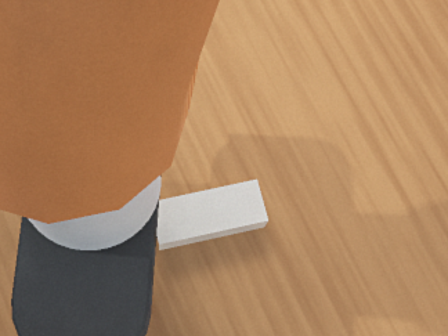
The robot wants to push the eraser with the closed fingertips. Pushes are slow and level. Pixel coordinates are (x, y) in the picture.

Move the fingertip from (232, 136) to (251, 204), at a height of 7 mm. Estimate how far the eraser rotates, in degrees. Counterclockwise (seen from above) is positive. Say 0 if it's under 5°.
-33
